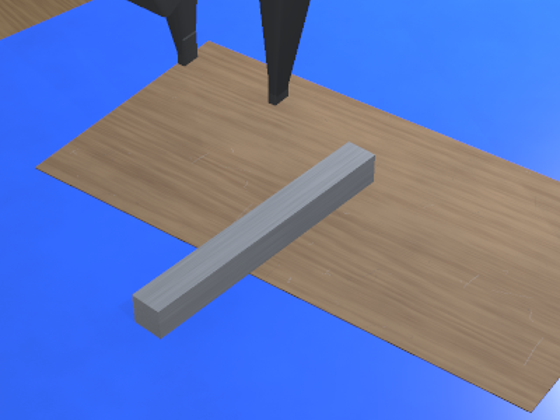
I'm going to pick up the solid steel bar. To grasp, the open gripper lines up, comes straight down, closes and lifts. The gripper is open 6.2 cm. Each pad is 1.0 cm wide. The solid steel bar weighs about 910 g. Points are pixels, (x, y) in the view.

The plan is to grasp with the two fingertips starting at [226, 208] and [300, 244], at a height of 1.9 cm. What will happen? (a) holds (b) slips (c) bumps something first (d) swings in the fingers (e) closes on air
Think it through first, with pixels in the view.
Way in: clear.
The fingers overlap it by 0.5 cm from their tips.
Width at the pads: 2.4 cm
Once gripped, the pads press on it about 5° from head-on.
Weight: about 910 g
Center of mass: [260, 234], 0.1 cm horizontally from the middle of where it's gripped
The pads can hold that.
Answer: a
